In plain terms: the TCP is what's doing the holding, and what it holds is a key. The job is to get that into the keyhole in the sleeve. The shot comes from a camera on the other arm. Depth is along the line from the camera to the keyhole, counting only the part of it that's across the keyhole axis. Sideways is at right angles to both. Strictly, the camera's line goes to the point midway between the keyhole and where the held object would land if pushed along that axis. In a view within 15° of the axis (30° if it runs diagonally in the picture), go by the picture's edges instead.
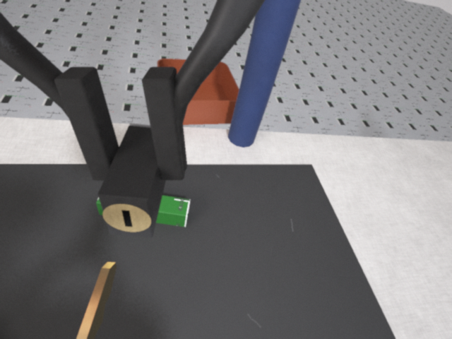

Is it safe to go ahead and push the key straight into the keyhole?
Yes. It's lined up and straight, so push it straight in.
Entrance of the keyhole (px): (127, 218)
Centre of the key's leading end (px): (112, 264)
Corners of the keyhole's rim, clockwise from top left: (121, 209), (129, 210), (132, 226), (125, 226)
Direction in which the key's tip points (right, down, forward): [0.02, -0.70, 0.72]
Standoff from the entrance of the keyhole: 14.6 mm
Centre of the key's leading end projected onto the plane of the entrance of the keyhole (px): (127, 218)
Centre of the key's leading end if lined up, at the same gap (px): (112, 264)
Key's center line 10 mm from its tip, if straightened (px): (99, 304)
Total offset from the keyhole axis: 0.0 mm
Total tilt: 0 deg
